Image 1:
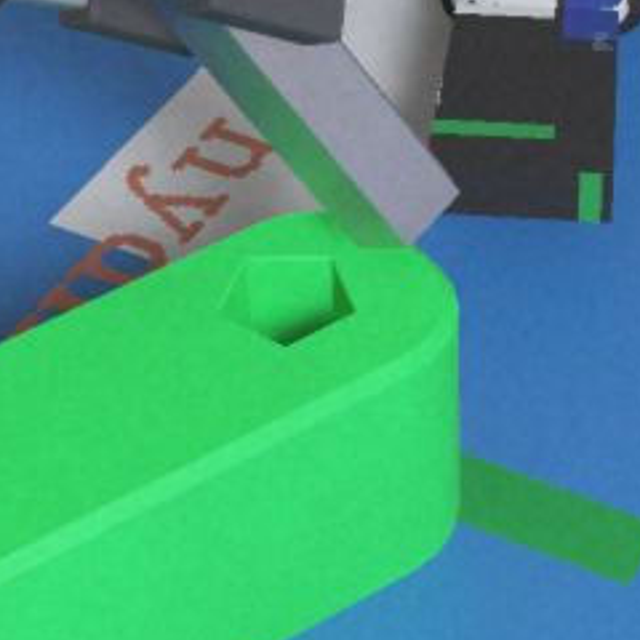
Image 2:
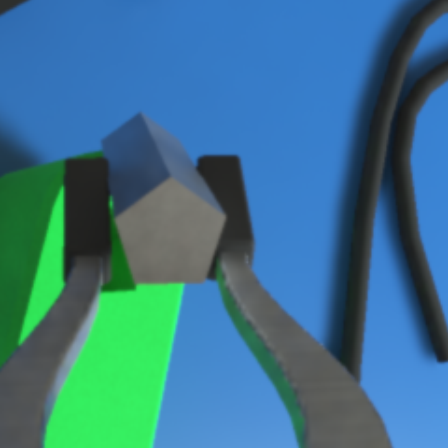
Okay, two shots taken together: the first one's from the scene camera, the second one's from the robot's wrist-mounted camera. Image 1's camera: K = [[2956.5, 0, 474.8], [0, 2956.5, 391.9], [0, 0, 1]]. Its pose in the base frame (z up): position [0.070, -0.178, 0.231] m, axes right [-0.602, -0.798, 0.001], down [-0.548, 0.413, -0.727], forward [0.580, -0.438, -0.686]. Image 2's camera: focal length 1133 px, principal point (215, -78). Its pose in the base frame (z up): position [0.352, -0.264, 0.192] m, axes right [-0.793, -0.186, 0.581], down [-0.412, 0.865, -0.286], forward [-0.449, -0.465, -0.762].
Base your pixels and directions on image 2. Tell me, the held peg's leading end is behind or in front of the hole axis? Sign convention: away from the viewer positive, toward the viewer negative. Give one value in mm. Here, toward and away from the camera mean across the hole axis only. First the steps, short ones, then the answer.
Image 2: tip at (140, 152), hole at (109, 251)
Image 1: tip at (408, 208), hole at (287, 296)
Let g be the gap along the axis, d the offset away from image 2's camera, and s the offset downward in image 2
s ≈ -14.4 mm
In image 2 it looks 6.4 mm out along the axis: 0.51 g + 0.86 d + 0.06 s = 6.4
In image 1 it looks 8.4 mm out along the axis: 0.75 g - 0.35 d - 0.56 s = 8.4
Solving: g = 3.4 mm, d = 6.4 mm
=> 6.4
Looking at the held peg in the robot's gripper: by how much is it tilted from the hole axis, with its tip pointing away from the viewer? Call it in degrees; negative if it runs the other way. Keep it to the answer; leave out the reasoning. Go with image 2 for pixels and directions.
31
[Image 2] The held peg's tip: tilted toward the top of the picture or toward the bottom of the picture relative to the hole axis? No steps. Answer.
up
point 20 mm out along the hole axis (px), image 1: (278, 143)
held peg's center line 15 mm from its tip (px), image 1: (326, 109)
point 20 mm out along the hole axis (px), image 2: (179, 242)
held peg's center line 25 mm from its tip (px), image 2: (150, 182)
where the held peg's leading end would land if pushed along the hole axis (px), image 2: (128, 155)
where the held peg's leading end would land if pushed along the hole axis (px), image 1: (408, 234)
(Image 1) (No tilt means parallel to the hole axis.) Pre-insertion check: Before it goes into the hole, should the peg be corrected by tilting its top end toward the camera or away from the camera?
Its top end should be tilted 5° toward the camera.
